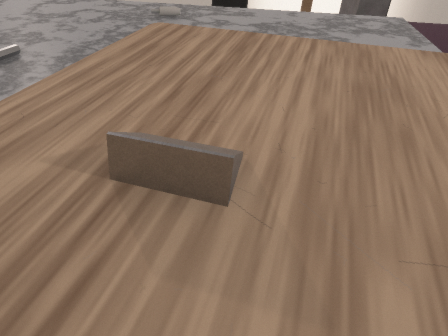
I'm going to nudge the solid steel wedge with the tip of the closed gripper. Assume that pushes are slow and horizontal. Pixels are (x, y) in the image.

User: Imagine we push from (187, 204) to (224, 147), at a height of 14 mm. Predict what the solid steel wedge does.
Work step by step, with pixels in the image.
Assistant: In the image, it goes mostly up.
The center of mass is at (176, 158). Projected to the push's height, it's at (176, 147).
The push's line passes right of the center of mass.
Pushing up, right of the center of mass, turns it counterclockwise.
Answer: It slides, and turns counterclockwise by about 50° (seen from above).
